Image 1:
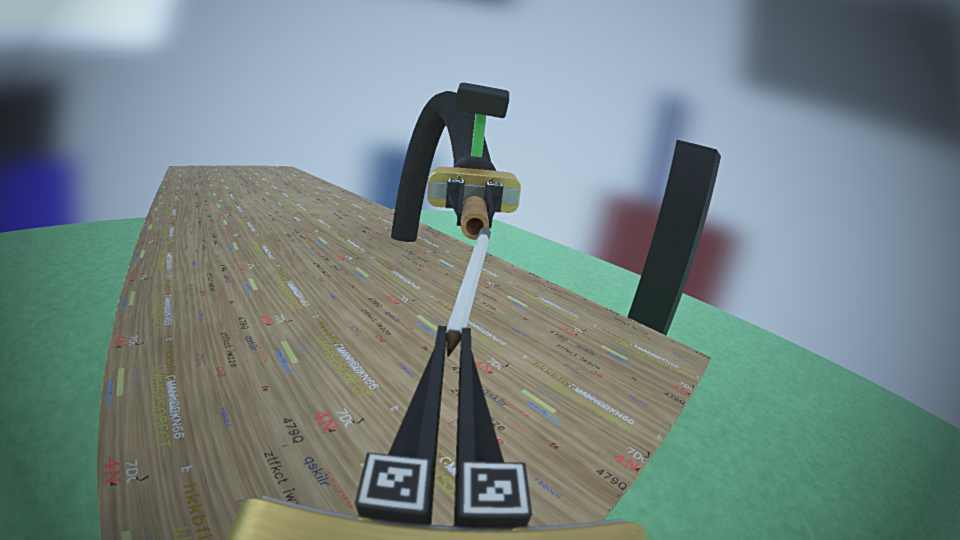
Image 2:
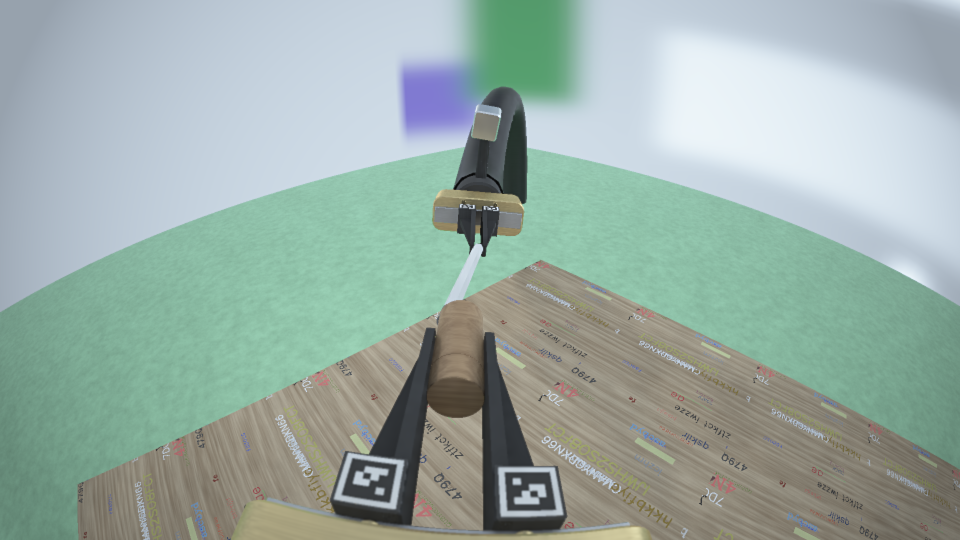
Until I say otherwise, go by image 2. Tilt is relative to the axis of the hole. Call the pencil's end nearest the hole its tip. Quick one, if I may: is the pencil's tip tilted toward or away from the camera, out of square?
Toward
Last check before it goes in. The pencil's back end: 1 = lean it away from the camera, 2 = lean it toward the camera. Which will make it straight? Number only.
2
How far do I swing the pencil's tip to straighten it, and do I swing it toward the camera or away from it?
3°, away from the camera
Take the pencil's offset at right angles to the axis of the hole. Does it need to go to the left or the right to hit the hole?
right
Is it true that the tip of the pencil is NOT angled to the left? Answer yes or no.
no
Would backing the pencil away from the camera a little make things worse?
Yes
